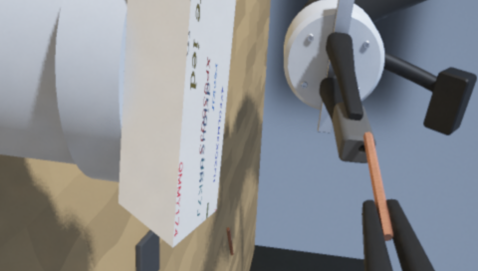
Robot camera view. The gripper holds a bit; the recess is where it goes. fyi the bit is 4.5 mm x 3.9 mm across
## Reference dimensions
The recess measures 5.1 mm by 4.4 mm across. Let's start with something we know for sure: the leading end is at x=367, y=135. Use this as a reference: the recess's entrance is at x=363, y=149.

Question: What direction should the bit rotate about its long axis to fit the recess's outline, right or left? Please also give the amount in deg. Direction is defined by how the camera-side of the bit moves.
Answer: Can't tell exactly from this view: probably between 1 deg right and 31 deg right. A closer look or another angle would help.

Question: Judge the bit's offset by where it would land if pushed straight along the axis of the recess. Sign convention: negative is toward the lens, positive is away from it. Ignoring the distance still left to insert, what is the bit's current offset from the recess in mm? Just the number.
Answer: -7

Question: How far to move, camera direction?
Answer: 7 mm away from the camera.

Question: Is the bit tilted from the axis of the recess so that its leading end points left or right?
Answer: right

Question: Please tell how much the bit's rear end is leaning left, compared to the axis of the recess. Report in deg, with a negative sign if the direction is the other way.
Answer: 3

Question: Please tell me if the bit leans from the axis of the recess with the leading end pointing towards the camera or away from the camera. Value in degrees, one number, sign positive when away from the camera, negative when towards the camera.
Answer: -2

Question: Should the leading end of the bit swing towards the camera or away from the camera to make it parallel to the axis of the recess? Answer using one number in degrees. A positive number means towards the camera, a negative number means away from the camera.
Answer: -2
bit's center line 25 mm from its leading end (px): x=373, y=164
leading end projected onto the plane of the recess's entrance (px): x=367, y=134
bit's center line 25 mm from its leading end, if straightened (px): x=375, y=161
